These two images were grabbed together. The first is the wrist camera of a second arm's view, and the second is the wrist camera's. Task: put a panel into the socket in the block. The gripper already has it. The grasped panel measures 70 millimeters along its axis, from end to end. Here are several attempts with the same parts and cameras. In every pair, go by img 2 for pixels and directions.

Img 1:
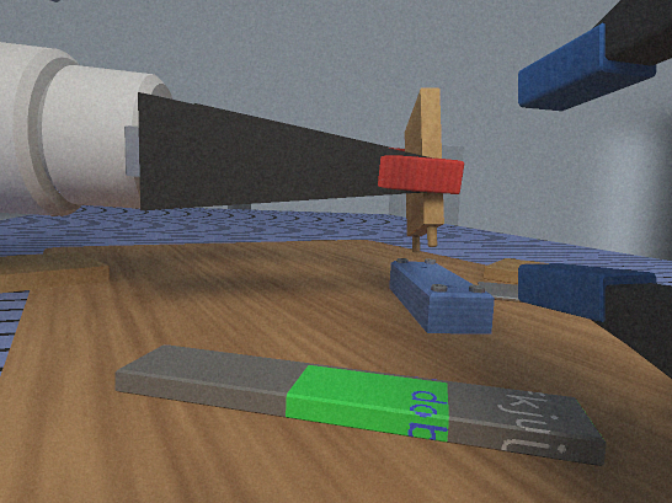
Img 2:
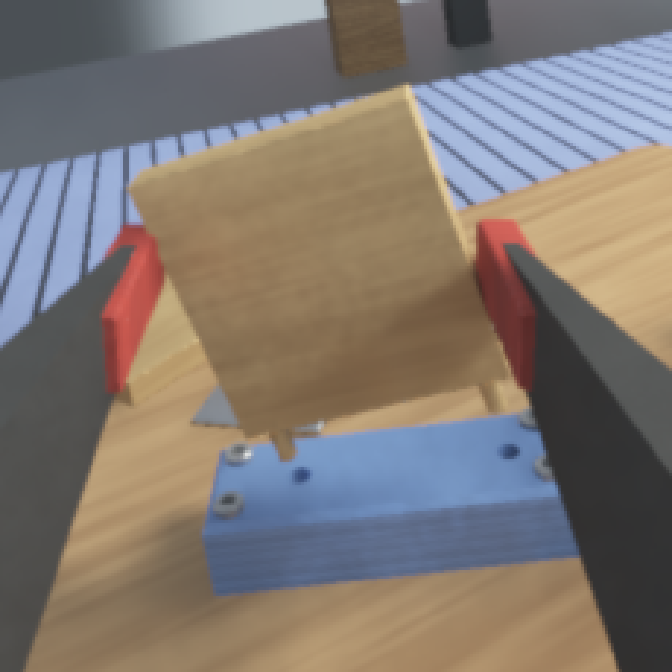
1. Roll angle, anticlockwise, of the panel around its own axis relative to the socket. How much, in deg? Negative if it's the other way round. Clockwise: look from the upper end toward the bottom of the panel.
-6

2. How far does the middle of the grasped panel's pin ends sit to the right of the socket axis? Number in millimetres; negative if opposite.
-1.5
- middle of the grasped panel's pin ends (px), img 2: (390, 433)

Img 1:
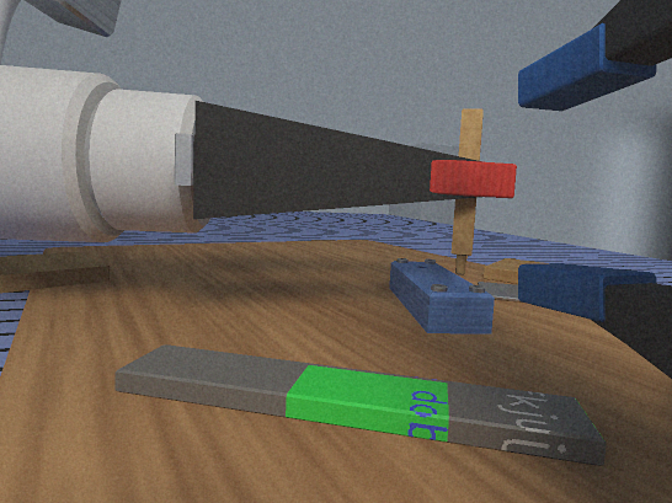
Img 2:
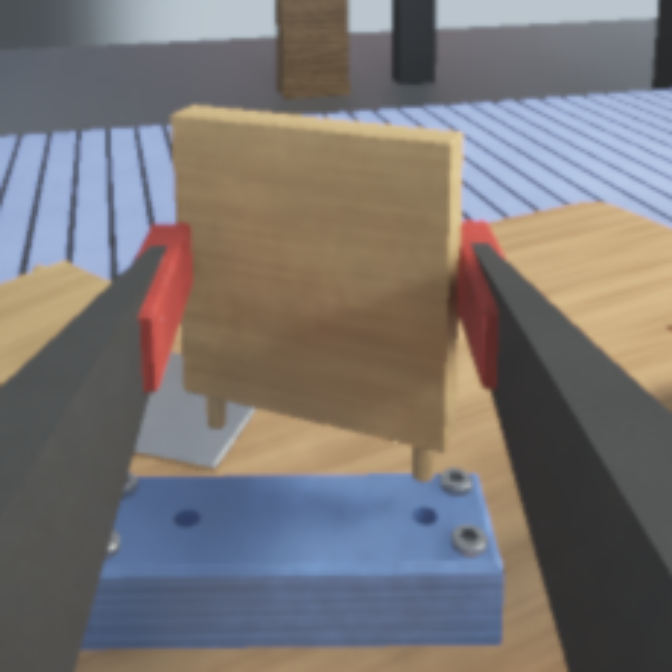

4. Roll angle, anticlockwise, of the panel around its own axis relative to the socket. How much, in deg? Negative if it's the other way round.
-23

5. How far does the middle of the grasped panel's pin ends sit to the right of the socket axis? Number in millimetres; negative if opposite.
2.0
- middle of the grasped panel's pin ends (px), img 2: (314, 450)

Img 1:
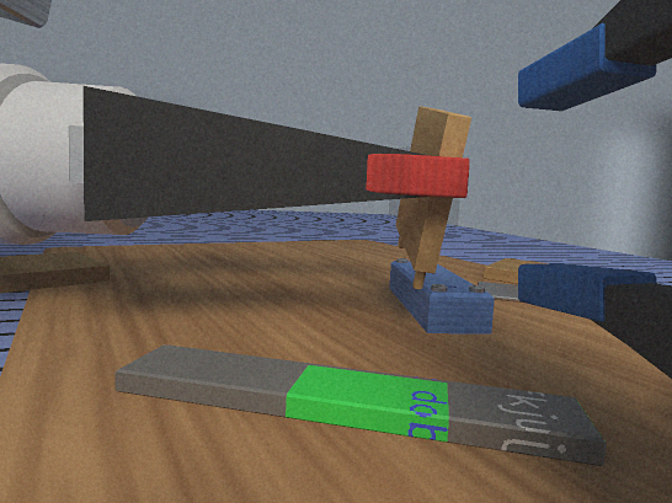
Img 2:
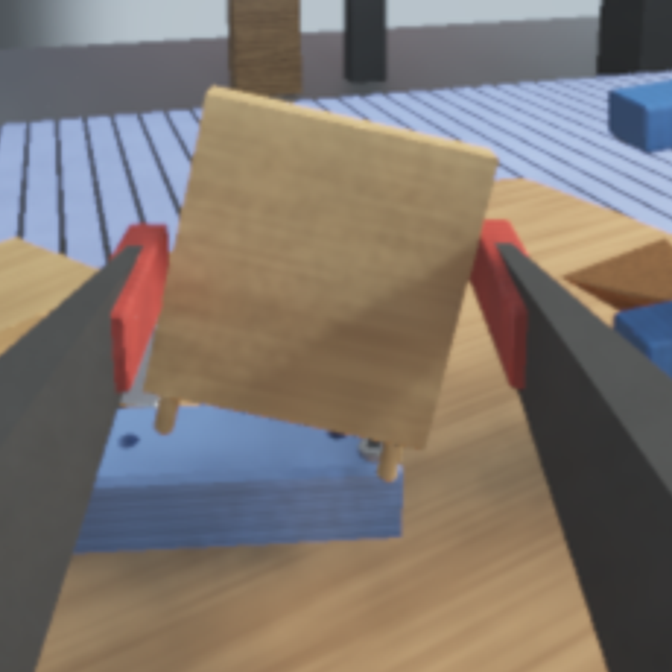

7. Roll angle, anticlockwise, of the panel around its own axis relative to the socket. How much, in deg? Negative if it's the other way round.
-3

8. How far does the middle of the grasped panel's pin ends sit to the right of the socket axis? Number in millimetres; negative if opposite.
8.6
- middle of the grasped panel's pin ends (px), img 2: (274, 454)

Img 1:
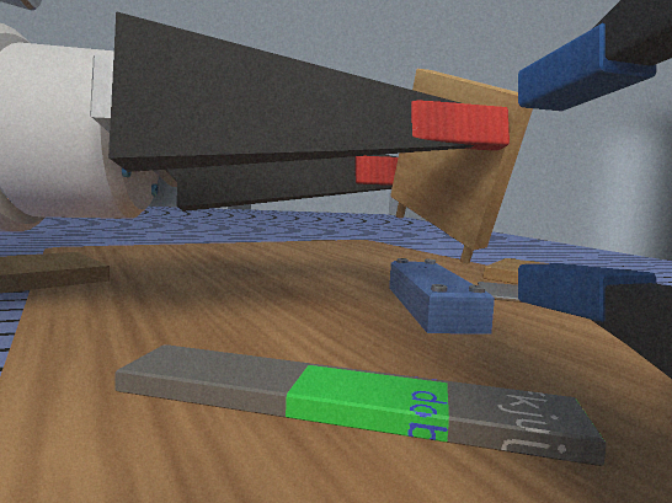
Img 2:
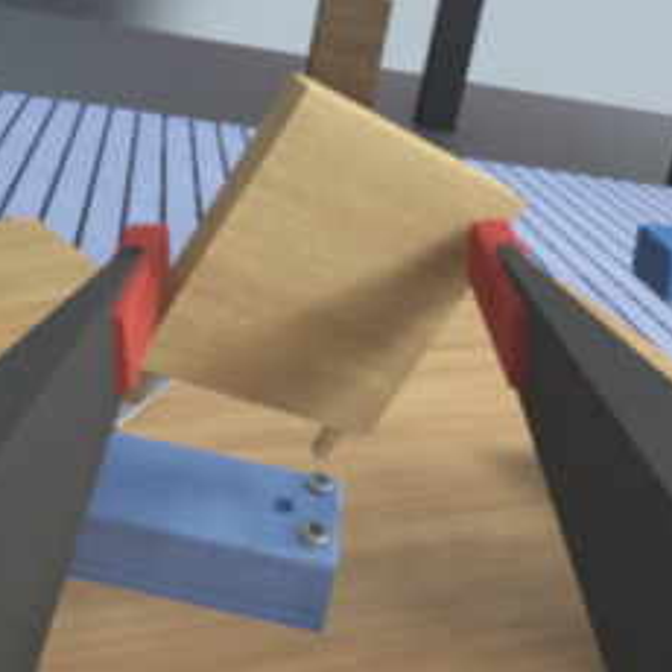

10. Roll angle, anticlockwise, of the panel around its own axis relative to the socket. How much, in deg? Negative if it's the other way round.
27

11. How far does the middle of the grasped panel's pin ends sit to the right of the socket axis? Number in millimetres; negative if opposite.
8.4
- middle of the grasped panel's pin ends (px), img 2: (229, 428)
